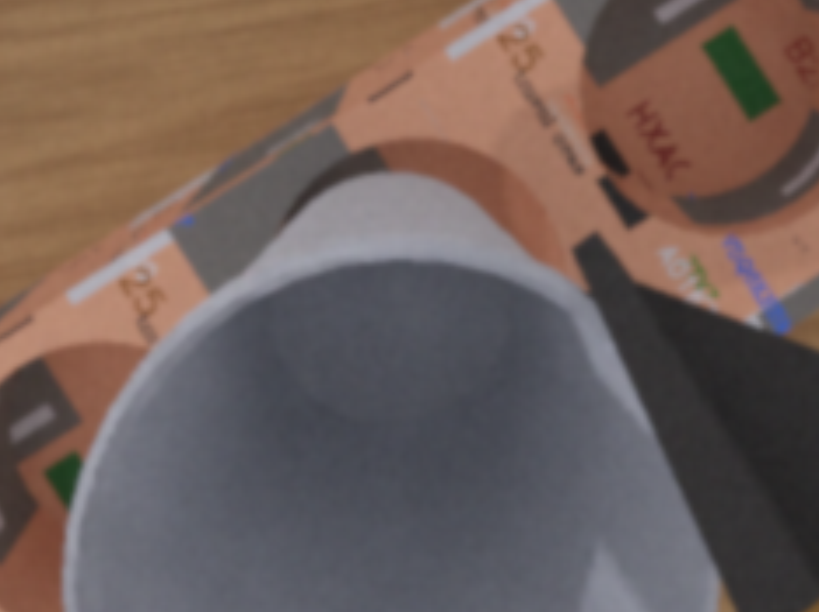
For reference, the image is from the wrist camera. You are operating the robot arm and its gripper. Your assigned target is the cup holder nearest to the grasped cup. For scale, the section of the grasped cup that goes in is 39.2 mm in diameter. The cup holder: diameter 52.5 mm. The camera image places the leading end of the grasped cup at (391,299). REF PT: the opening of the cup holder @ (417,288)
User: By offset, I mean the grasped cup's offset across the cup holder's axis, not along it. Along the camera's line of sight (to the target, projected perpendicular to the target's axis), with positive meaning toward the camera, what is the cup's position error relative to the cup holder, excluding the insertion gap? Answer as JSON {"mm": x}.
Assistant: {"mm": 5.2}

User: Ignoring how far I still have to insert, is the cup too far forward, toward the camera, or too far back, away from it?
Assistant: It's too far forward.

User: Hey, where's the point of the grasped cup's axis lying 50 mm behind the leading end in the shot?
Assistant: (397,507)

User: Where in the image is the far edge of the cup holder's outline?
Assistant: (411,440)

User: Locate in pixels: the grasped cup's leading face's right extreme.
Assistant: (516,301)

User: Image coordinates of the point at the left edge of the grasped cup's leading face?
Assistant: (263,297)

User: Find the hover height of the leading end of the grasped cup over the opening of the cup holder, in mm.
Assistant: 17.5 mm

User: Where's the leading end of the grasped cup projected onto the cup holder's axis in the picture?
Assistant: (416,334)

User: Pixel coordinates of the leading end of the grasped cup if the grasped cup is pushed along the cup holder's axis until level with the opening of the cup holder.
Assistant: (394,257)
